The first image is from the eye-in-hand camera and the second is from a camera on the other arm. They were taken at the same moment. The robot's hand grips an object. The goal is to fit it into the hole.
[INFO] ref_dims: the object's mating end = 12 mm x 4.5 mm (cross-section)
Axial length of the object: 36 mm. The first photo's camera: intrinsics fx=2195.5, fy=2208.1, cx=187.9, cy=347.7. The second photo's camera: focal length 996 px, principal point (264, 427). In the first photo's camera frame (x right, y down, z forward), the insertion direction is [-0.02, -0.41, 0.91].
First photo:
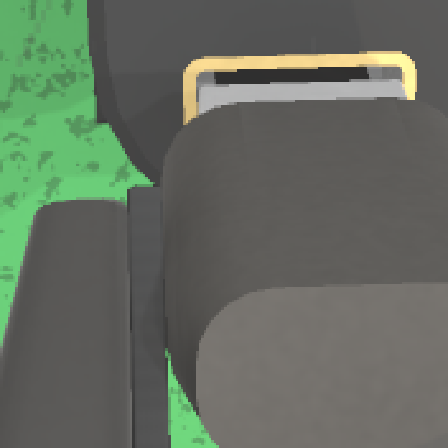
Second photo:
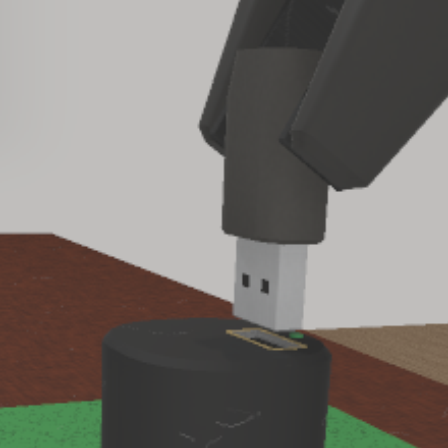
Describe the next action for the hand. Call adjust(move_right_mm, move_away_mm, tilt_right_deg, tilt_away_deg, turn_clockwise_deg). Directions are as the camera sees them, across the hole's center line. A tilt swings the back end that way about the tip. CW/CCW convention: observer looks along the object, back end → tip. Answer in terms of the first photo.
adjust(0.1, 0.1, 0, 0, 0)
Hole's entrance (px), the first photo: (299, 106)
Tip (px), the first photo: (300, 118)
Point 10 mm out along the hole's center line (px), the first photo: (311, 162)
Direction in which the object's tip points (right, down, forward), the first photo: [-0.02, -0.41, 0.91]
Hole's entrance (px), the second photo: (265, 339)
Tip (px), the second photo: (266, 323)
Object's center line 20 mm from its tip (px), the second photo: (275, 178)
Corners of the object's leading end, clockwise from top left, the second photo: (232, 316), (258, 314), (303, 330), (275, 332)
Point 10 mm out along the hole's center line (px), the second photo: (269, 268)
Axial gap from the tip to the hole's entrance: 2 mm
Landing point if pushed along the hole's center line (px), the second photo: (265, 339)
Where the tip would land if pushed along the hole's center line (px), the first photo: (297, 106)

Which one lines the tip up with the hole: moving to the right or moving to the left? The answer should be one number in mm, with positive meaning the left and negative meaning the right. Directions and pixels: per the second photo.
0
